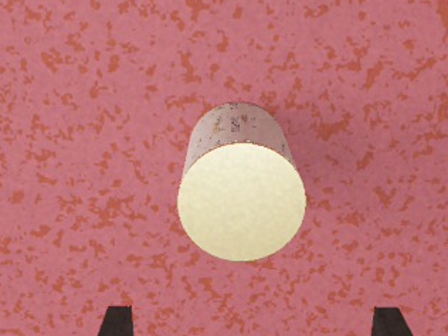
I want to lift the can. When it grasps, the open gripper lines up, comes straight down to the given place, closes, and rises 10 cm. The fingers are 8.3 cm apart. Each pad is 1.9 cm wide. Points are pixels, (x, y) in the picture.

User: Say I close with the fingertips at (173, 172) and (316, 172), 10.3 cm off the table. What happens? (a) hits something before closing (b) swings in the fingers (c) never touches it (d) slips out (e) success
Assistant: e
